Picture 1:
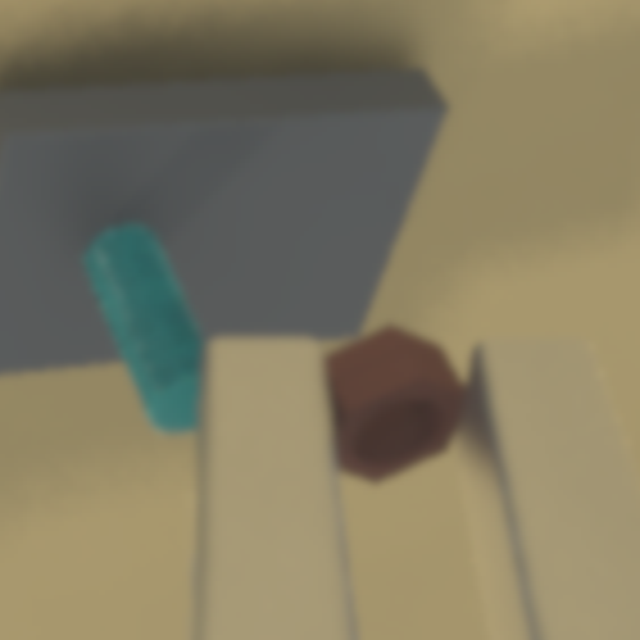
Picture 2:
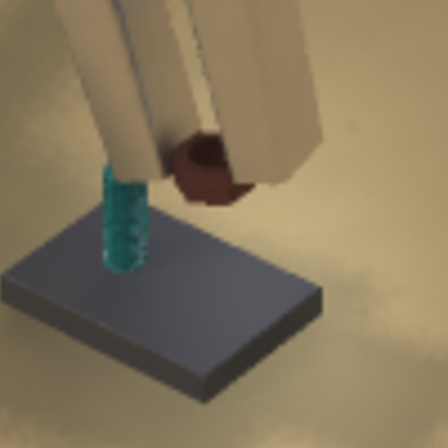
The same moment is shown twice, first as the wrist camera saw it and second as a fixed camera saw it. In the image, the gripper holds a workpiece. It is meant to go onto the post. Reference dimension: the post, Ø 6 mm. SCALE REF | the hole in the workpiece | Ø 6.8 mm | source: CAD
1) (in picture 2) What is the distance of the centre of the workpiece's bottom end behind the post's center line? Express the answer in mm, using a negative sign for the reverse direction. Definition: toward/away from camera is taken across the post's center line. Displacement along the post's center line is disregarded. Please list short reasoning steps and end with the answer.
Picture 2: leading end at (213, 185), post at (125, 168)
Picture 1: leading end at (368, 375), post at (188, 407)
Let g be the gap along the axis, d the offset away from picture 2's camera, and s the offset to the right in picture 2
s ≈ 11.7 mm
In picture 2 it looks -2.3 mm out along the axis: 0.82 g + 0.58 d - 0.01 s = -2.3
In picture 1 it looks 3.0 mm out along the axis: 0.82 g - 0.56 d - 0.11 s = 3.0
Solving: g = 1.4 mm, d = -5.7 mm
Answer: -5.7

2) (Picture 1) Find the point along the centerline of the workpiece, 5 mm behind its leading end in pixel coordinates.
(397, 431)

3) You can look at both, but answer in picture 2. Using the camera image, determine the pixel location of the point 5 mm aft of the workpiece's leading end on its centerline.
(214, 154)

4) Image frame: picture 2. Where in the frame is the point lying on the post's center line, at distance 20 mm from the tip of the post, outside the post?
(125, 41)

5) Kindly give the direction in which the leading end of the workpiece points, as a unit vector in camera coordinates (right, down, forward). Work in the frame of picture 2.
[0.02, 0.76, 0.65]

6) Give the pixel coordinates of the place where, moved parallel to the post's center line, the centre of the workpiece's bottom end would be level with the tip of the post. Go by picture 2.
(213, 193)

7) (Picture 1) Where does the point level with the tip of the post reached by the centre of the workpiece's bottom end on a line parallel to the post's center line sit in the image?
(361, 361)

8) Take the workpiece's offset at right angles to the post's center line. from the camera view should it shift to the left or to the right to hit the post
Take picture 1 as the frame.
to the left
